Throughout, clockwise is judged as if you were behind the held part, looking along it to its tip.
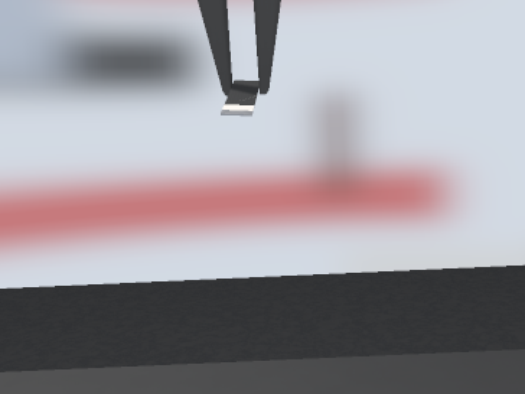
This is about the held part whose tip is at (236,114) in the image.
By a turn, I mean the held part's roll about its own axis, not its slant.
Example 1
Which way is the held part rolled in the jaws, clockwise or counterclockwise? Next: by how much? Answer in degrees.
5 degrees counterclockwise
